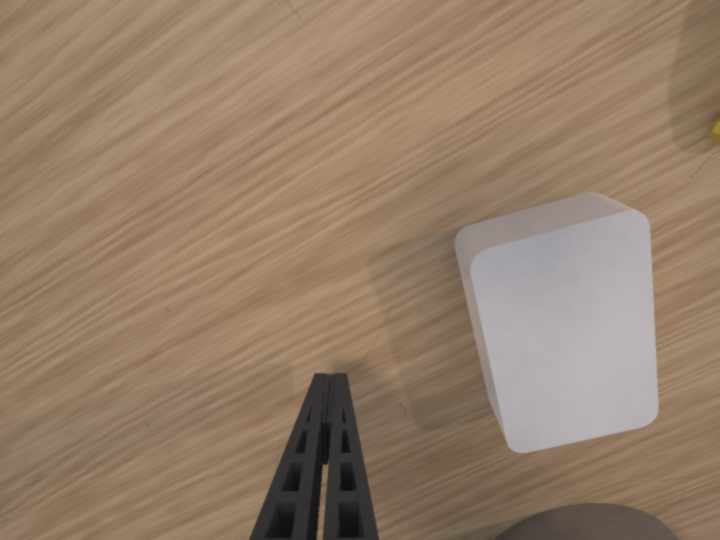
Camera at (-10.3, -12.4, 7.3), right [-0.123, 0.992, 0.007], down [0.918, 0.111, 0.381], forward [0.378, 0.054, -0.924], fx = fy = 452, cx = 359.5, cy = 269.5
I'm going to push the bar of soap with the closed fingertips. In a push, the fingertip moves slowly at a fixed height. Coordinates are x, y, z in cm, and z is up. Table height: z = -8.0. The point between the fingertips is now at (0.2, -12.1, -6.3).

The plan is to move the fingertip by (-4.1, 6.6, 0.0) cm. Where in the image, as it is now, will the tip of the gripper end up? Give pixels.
(535, 313)

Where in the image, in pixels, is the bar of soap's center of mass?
(555, 327)

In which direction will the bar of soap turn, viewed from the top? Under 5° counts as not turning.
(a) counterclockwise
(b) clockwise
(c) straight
b

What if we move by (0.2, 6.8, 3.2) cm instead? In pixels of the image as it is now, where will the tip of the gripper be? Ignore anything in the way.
(543, 484)

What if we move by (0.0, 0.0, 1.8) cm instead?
(328, 427)

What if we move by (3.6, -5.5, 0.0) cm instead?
(182, 455)

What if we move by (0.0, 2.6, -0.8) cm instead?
(400, 387)
